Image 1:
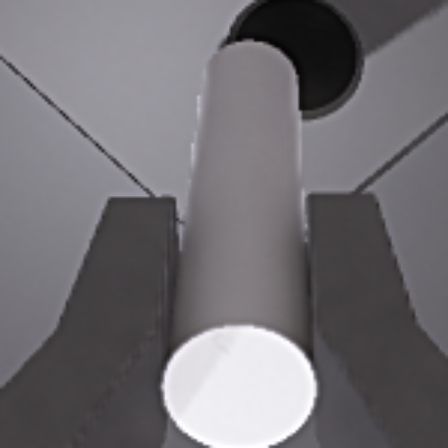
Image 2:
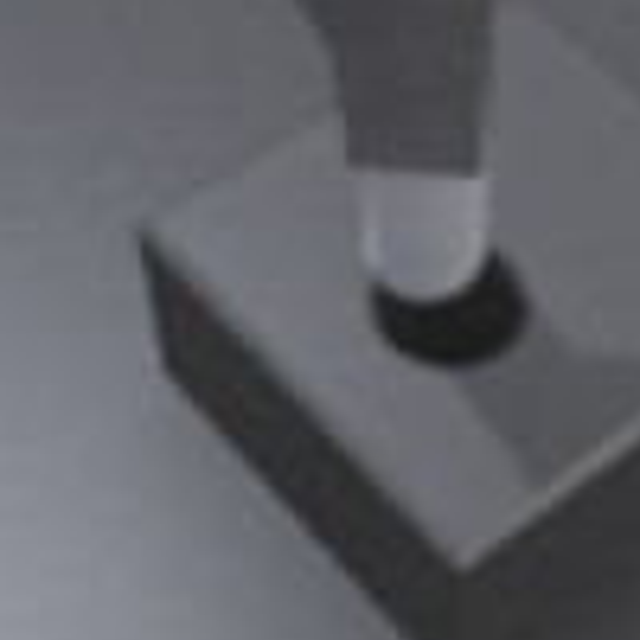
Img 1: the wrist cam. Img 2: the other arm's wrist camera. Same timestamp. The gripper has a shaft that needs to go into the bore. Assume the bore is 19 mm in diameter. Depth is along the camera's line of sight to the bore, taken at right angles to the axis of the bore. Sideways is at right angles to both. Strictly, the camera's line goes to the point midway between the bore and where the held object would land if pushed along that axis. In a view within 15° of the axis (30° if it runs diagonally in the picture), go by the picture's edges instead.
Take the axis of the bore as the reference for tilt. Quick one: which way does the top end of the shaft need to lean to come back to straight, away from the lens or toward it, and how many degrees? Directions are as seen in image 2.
Away from the lens, 11°

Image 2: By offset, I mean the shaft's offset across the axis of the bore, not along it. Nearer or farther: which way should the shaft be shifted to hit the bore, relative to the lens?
Nearer

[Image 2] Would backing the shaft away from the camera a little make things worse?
Yes

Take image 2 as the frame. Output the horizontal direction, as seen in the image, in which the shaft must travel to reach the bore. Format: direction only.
right

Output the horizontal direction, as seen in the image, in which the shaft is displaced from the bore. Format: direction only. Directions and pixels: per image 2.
left

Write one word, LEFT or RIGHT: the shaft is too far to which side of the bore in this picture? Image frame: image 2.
LEFT
